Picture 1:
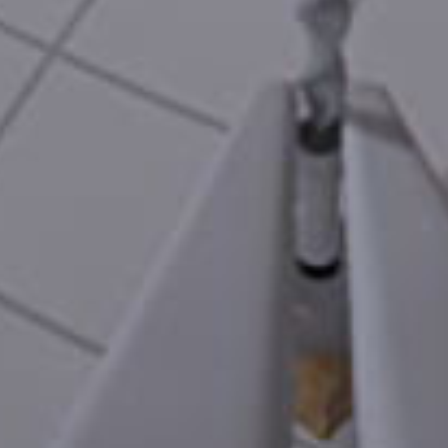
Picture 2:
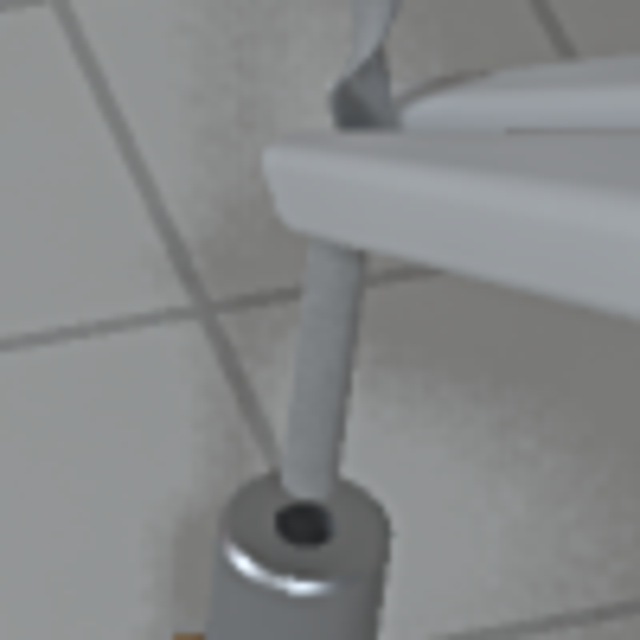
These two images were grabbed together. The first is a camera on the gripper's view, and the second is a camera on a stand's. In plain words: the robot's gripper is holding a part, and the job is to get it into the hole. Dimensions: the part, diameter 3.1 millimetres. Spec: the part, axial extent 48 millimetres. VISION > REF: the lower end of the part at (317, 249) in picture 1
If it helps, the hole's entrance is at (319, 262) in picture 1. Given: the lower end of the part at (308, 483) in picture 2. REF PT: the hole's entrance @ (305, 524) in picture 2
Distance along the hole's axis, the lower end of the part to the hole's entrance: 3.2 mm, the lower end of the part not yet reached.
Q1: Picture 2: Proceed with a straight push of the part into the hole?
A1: Yes. It's lined up and straight, so push it straight in.
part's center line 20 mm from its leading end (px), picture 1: (319, 144)
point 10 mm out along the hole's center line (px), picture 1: (320, 218)
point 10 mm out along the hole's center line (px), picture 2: (323, 389)
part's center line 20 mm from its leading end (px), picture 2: (345, 201)
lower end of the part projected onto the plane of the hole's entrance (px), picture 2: (303, 525)
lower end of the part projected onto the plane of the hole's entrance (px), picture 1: (317, 262)
